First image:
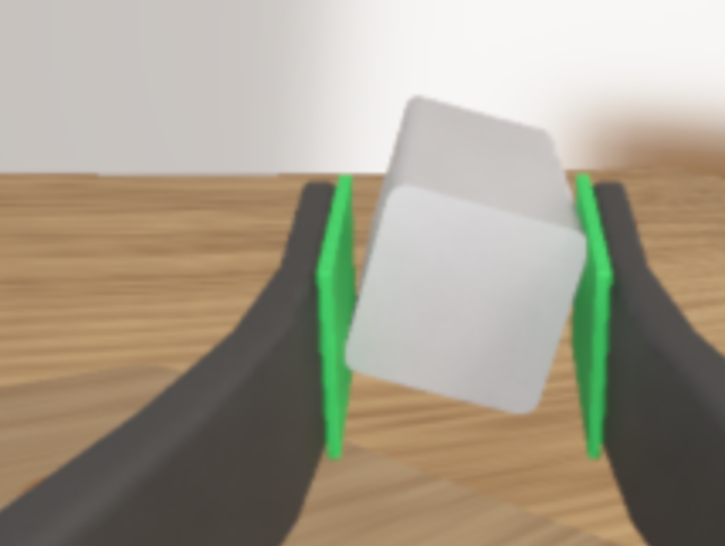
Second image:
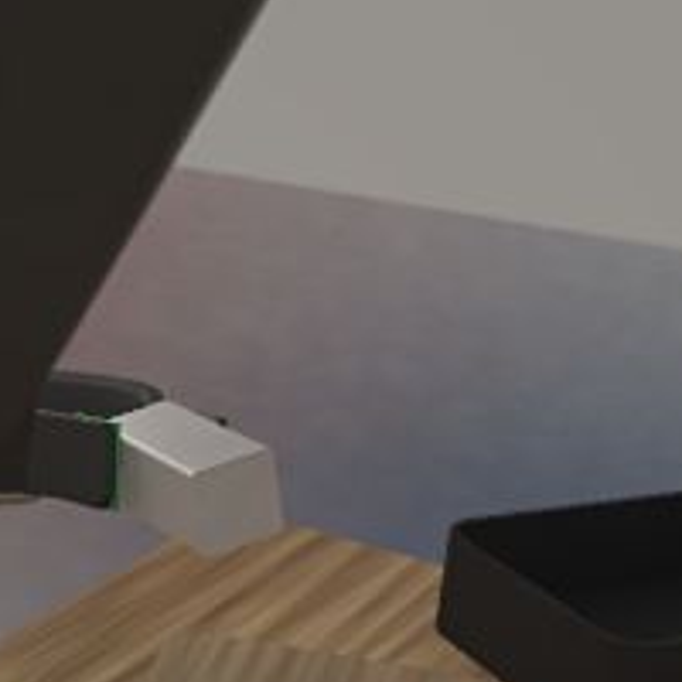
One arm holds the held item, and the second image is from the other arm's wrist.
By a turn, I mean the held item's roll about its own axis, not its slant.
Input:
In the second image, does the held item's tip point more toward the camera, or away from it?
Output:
Toward

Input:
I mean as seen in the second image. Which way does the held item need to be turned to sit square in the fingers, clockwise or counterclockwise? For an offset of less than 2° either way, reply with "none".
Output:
Clockwise

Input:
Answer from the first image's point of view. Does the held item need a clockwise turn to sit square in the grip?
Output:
No

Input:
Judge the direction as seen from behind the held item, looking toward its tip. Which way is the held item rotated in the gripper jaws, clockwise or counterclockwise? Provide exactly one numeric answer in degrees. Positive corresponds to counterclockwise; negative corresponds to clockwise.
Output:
-16
